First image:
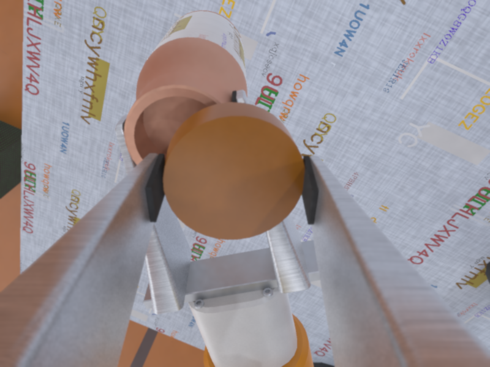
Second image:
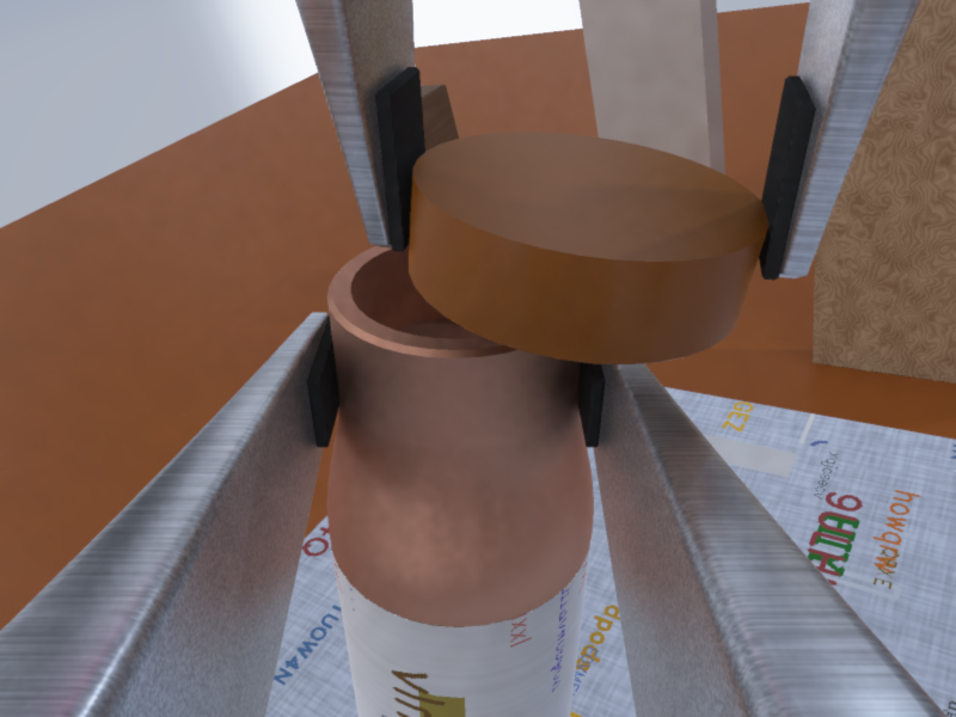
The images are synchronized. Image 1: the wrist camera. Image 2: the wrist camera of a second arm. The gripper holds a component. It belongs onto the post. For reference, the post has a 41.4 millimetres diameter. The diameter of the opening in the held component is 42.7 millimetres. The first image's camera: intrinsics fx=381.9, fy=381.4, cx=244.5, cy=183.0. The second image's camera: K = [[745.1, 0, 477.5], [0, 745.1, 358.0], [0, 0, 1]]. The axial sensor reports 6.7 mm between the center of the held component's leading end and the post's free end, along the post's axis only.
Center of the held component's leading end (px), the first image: (232, 165)
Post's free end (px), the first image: (180, 140)
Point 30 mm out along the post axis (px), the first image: (169, 184)
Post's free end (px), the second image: (457, 282)
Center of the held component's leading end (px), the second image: (572, 275)
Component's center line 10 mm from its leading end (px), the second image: (584, 209)
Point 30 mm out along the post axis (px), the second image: (453, 89)
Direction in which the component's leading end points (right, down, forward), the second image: [-0.09, 0.84, 0.54]
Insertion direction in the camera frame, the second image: [0.00, 0.83, 0.56]
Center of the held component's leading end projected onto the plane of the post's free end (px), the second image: (569, 315)
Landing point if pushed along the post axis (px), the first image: (232, 156)

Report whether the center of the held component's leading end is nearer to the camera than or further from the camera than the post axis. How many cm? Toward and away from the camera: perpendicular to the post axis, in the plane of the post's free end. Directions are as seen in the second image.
1.0 cm nearer

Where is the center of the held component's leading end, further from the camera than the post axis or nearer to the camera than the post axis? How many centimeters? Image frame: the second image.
1.0 cm nearer

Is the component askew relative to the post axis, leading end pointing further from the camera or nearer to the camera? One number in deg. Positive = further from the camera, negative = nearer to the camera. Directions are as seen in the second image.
-2

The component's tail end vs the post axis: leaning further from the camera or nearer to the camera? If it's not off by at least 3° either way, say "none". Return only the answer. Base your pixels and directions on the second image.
none

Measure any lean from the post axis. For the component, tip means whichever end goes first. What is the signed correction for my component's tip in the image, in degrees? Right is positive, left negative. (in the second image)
5°

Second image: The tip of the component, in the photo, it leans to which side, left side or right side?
left

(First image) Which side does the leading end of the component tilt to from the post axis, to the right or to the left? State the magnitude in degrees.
4° left

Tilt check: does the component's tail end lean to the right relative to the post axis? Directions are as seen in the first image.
Yes
